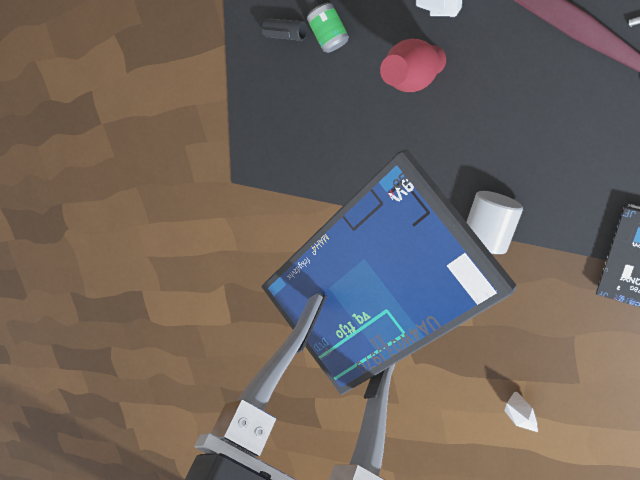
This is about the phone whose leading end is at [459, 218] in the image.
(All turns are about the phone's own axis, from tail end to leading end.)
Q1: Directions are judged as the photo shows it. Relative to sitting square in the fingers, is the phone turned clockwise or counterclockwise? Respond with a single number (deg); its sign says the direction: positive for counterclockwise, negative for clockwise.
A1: -28
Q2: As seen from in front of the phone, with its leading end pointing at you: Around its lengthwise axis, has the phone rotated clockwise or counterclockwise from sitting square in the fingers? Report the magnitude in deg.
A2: Clockwise, 28 degrees
